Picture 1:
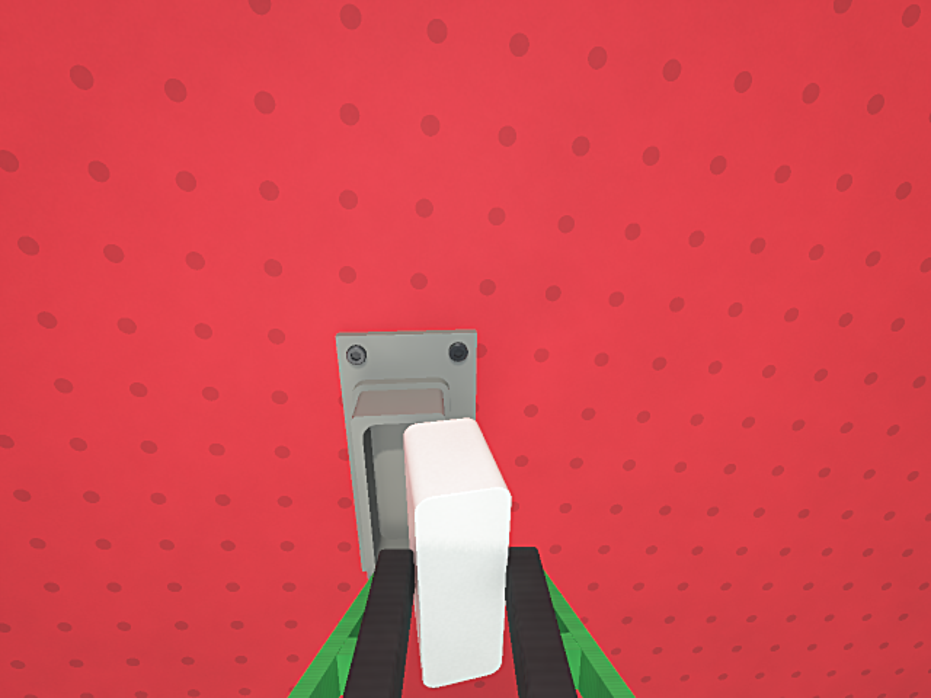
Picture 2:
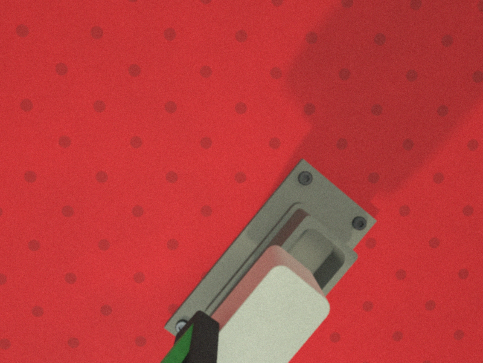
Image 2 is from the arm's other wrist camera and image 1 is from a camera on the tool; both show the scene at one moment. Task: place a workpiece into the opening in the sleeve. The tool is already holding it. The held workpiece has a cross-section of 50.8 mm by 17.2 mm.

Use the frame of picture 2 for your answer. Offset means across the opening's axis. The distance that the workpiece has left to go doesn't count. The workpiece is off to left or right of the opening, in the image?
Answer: Left
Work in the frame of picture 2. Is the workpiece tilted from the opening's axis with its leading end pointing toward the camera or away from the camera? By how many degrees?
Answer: 6° away
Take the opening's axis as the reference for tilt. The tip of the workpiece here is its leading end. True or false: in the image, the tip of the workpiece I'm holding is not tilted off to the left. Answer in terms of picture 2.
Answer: True
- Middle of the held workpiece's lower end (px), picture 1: (443, 509)
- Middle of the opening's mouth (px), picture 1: (403, 504)
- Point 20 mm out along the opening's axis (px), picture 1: (399, 563)
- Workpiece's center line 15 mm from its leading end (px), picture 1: (454, 560)
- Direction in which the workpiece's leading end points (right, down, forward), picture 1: [-0.22, -0.36, 0.91]
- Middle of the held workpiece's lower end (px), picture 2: (243, 321)
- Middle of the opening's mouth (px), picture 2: (282, 297)
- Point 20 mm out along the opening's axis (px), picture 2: (293, 327)
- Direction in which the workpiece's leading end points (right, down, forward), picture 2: [0.04, -0.01, 1.00]
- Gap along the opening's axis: 1.4 cm
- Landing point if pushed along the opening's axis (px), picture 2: (241, 300)
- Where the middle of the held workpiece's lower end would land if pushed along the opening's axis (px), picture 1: (440, 473)
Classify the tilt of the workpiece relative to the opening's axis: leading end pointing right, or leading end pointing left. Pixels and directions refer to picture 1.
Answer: Left
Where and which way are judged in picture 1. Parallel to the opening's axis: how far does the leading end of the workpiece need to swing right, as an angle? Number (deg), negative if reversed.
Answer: 7
